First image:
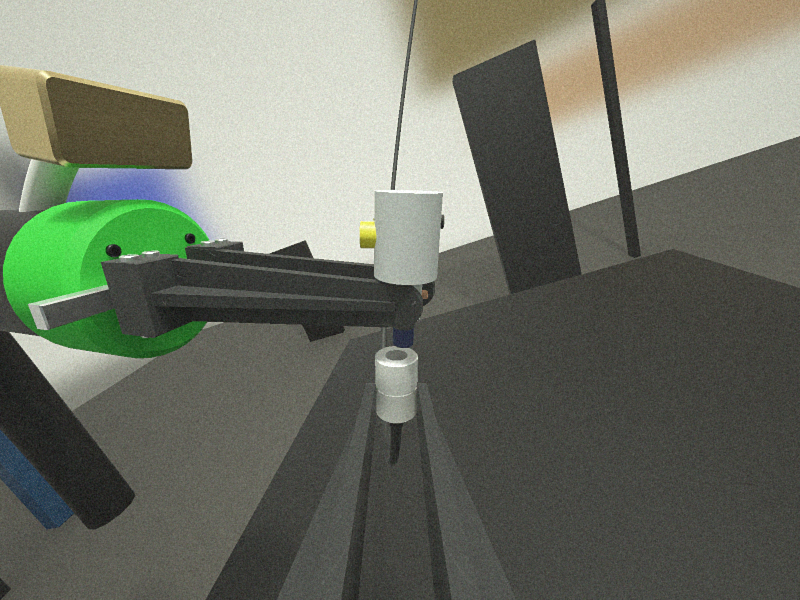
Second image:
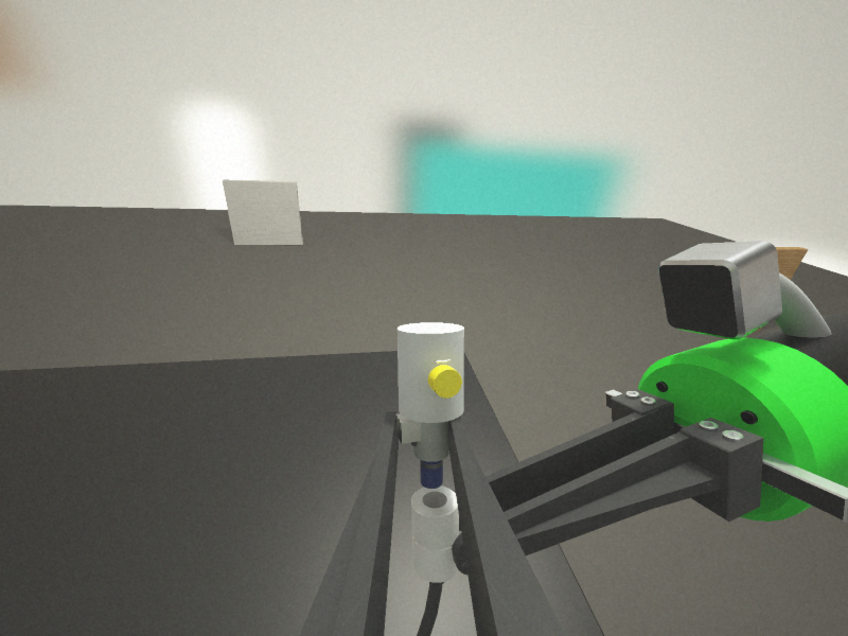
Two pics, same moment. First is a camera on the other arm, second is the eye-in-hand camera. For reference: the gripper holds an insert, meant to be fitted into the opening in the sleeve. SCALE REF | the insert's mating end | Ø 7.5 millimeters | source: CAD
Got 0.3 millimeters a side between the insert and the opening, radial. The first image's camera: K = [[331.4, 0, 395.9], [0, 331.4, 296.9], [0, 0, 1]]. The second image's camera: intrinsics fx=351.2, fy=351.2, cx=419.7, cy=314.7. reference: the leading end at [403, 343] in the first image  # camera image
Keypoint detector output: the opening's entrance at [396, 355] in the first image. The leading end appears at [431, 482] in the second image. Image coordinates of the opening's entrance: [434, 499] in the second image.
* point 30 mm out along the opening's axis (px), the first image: [396, 274]
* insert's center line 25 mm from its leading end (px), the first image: [405, 276]
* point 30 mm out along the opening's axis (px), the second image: [432, 412]
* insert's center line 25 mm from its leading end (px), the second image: [431, 409]
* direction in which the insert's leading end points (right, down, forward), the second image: [0.01, 0.99, 0.13]
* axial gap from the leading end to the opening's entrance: 4.6 mm
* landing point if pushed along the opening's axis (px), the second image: [432, 495]
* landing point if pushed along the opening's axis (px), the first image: [402, 355]
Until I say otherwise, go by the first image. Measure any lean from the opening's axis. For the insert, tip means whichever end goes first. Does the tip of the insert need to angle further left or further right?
Further right
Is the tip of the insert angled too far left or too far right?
Too far left
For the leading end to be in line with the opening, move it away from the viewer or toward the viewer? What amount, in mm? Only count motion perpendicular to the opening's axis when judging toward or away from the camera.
0.1 mm toward
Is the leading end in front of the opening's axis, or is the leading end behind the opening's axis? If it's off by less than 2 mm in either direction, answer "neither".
neither
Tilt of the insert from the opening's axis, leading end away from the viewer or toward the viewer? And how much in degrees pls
2 deg away
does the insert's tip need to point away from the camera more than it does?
no
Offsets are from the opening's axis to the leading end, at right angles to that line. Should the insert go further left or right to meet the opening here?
left
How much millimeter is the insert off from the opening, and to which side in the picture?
2.4 mm to the right
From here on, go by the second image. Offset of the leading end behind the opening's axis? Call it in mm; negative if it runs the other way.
2.2
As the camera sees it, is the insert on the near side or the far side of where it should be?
the far side
